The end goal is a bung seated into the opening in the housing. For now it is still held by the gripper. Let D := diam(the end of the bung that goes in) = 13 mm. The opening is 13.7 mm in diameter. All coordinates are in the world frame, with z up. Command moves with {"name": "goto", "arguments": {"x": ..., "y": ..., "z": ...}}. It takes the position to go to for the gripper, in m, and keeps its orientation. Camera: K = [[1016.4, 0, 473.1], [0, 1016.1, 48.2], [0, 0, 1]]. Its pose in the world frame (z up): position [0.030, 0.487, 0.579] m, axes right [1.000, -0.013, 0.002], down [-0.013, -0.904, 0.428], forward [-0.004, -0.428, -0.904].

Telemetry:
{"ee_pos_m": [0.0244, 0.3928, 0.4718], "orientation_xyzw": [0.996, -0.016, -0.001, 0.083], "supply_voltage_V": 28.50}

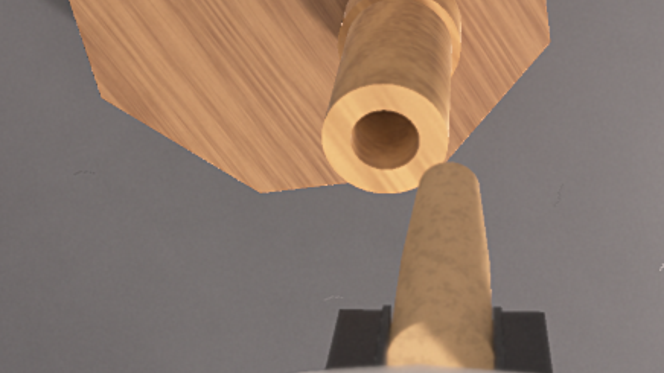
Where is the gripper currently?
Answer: [0.0244, 0.3928, 0.4718]
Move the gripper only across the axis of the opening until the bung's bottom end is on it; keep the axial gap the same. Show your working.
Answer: Now at [0.0244, 0.3928, 0.4718]
Move by [-0.0134, -0.0087, 0.0000]
x: 0.0244 - 0.0134 = 0.0110
y: 0.3928 - 0.0087 = 0.3841
z: 0.4718 + 0.0000 = 0.4718
Answer: {"name": "goto", "arguments": {"x": 0.0110, "y": 0.3841, "z": 0.4718}}
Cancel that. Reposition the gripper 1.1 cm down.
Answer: {"name": "goto", "arguments": {"x": 0.0244, "y": 0.3928, "z": 0.4608}}
